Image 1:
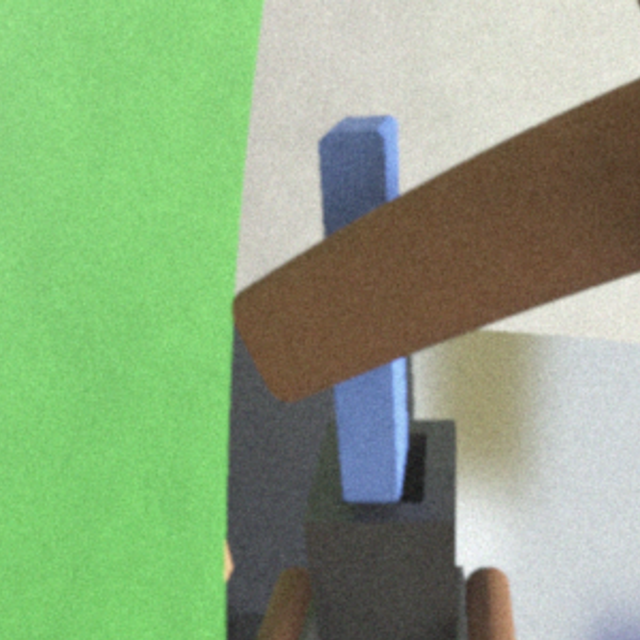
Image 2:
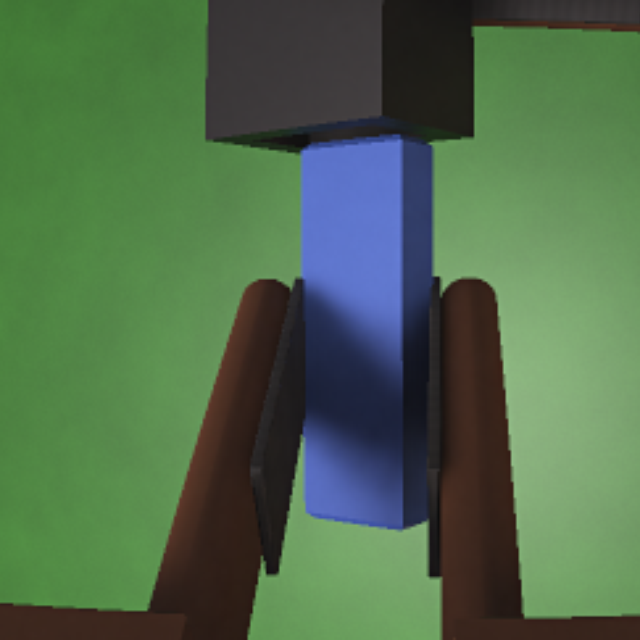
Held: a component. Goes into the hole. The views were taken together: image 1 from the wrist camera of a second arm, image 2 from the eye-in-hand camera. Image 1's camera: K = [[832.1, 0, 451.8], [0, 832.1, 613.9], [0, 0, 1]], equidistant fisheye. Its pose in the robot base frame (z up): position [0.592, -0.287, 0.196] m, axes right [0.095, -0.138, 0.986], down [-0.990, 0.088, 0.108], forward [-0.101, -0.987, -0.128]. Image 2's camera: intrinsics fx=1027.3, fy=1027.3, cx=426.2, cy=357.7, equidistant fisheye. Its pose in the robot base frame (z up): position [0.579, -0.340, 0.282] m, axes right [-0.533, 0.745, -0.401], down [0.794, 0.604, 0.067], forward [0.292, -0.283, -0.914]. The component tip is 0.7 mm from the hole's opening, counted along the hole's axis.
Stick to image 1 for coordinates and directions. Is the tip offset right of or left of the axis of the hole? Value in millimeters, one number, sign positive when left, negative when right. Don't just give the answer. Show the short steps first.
Tip at [377, 475], hole at [385, 465]
Gap along the axis ≈ 0.7 mm
Pushed straight in, it lands at [377, 479]
Its miss has a component of 9.0 px left
Scale that way ≈ 7.31 px/mm
Offset = 9.0 / 7.31 = 1.2 mm
Answer: 1.2

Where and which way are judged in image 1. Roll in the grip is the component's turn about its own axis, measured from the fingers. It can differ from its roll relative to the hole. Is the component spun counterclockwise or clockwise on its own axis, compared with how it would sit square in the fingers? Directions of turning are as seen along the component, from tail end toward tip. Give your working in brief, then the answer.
Across its tip, its midline runs from [358, 475] to [396, 475]
Square in the fingers, that would run from [361, 470] to [393, 480]
So it's rolled about 31° counterclockwise
Answer: counterclockwise

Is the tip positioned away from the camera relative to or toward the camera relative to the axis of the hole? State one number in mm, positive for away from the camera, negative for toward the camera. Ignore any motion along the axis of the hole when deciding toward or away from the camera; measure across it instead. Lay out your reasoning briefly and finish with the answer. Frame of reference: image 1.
Image 1: tip at [377, 475], hole at [385, 465]
Image 2: tip at [366, 141], hole at [338, 137]
Let g be the gap along the axis, d the offset away from image 1's camera, and s the offset to the right in image 1
s ≈ -1.2 mm
In image 1 it looks -1.2 mm out along the axis: 0.86 g + 0.52 d = -1.2
In image 2 it looks 3.4 mm across the axis (right is positive): -0.72 d - 0.69 s = 3.4
Solving: g = 0.8 mm, d = -3.6 mm
Answer: -3.6

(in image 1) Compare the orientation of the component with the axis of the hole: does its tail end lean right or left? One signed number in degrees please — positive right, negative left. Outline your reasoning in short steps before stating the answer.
Tip at [377, 475]
30 mm back along its center line: [365, 261]
If it were straight, that would be at [365, 261]
The difference has a component of 0.0 px right
At about 8.57 px/mm, that's 0.0 / 8.57 = 0.0 mm
Its tail end leans asin(0.0 / 30) = 0° that way
Answer: 0

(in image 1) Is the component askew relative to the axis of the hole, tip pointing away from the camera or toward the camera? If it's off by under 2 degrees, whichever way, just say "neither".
neither

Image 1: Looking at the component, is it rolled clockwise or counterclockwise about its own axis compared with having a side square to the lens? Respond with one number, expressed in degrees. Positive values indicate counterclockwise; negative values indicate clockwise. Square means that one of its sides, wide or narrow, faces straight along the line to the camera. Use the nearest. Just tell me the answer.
-8
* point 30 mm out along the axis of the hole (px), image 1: [376, 257]
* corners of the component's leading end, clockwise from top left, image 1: [363, 451], [400, 451], [392, 502], [351, 502]
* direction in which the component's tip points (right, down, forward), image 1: [0.00, 0.75, 0.66]
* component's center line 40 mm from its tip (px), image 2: [368, 467]
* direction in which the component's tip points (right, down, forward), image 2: [0.00, -1.00, -0.07]
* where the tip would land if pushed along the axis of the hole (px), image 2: [366, 135]
